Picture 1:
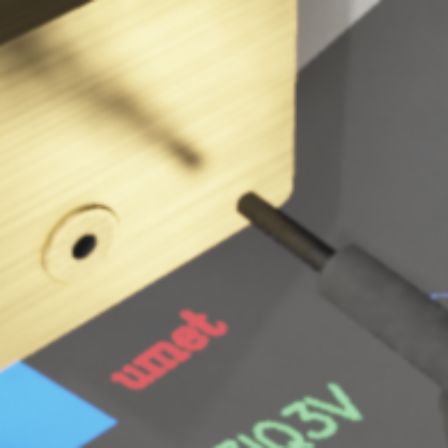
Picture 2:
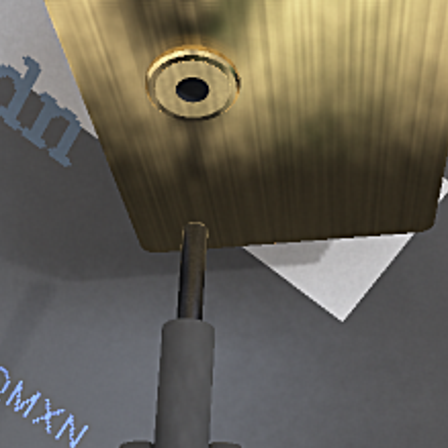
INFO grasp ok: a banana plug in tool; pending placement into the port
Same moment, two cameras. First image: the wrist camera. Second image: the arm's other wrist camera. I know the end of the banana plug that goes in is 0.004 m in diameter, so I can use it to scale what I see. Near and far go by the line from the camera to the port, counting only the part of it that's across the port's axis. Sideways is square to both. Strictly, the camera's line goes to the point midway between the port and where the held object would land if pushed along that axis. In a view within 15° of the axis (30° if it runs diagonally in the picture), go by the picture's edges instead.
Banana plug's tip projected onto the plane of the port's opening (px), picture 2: (195, 204)
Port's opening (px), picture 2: (192, 89)

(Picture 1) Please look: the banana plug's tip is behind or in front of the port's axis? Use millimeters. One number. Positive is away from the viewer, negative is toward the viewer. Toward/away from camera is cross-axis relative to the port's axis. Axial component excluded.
15.6

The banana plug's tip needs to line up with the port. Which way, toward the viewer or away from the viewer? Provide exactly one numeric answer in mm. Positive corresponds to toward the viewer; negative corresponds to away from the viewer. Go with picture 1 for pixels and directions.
15.6
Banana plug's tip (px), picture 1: (242, 200)
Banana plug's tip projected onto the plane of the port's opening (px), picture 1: (224, 185)
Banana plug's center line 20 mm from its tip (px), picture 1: (349, 278)
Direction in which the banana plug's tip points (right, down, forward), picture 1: [-0.60, -0.51, 0.62]

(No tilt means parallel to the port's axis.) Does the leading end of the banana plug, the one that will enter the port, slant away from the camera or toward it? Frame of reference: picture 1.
toward

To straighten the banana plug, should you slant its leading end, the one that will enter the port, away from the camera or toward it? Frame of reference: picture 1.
away
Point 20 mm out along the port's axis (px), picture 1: (175, 333)
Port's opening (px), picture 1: (84, 246)
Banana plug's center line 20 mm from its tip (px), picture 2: (187, 341)
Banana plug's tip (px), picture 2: (195, 226)

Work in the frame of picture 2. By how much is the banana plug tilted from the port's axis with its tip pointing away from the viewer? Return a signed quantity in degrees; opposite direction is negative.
-4

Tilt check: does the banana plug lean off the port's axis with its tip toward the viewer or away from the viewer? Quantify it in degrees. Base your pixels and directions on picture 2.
4° toward
